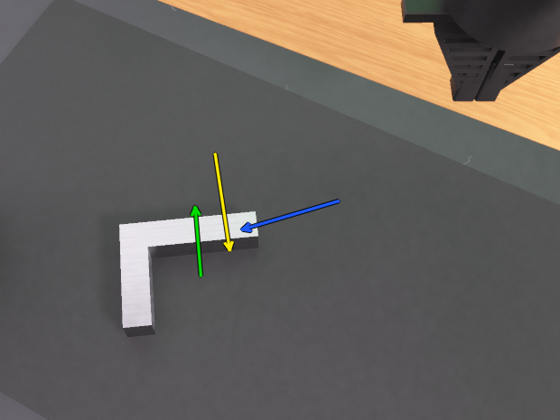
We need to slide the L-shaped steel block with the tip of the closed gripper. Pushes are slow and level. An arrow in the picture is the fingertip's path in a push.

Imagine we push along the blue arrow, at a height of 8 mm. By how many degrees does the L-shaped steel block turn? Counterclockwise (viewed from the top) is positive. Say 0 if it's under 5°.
0
